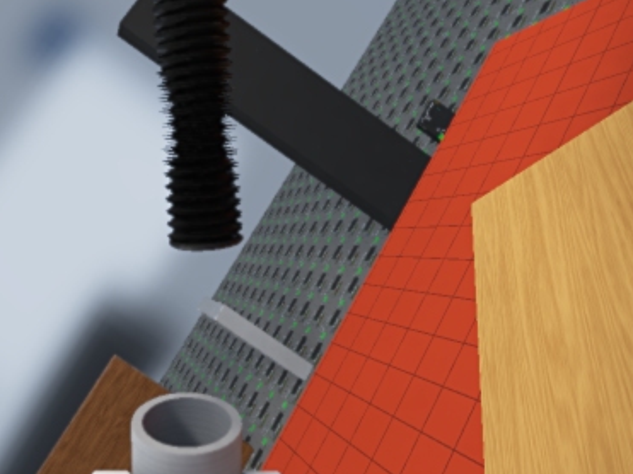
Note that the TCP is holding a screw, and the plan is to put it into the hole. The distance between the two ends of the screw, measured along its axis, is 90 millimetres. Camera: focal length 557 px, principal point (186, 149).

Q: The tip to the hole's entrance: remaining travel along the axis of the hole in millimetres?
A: 29 mm
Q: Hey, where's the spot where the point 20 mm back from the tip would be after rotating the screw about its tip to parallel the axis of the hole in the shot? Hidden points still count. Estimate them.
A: (206, 146)
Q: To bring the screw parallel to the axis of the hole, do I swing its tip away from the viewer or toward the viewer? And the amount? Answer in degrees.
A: 1° away
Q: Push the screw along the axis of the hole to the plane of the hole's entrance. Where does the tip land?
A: (205, 379)
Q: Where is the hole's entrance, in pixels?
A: (186, 420)
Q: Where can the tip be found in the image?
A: (206, 242)
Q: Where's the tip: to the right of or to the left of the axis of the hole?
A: right
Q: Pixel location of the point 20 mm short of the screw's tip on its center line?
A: (199, 146)
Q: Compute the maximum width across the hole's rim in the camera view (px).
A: 90
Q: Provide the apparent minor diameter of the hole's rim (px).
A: 50
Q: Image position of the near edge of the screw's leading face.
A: (206, 250)
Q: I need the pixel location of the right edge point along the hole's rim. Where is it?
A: (231, 421)
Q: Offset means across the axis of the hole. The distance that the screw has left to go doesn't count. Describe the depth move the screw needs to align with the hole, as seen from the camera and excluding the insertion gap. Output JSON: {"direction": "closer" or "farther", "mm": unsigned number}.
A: {"direction": "closer", "mm": 16}
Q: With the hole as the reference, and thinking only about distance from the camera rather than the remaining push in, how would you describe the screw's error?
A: Further from the camera than the target
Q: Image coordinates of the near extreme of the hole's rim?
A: (185, 447)
